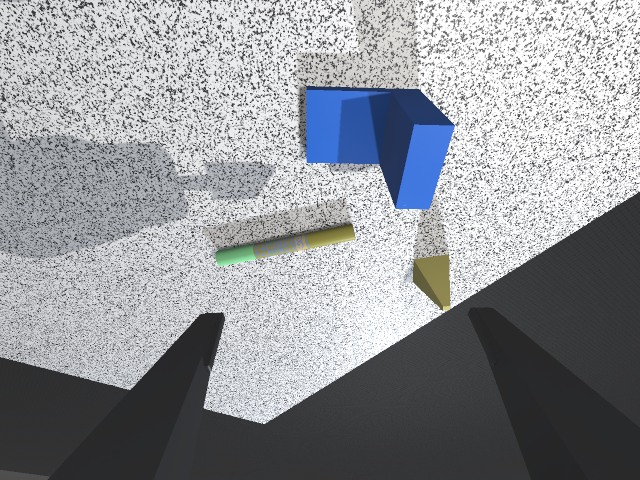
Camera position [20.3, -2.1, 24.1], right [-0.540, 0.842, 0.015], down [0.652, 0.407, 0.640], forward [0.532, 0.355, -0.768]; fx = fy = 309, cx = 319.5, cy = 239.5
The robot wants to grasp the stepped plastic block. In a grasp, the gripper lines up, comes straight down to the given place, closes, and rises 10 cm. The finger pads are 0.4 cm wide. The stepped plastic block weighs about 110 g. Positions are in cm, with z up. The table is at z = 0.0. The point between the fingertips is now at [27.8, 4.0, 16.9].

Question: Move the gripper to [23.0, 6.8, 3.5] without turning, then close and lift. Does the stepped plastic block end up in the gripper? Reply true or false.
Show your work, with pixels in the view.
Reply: Open fingertips: [337, 123] and [477, 120]
Their height above the table: 3.5 cm
Way in: clear.
The fingers overlap it by 3.9 cm from their tips.
Width at the pads: 2.1 cm
Once gripped, the pads press on it head-on.
Weight: about 110 g
Center of mass: [390, 140], 1.9 cm horizontally from the middle of where it's gripped
The pads can hold that.
Answer: true
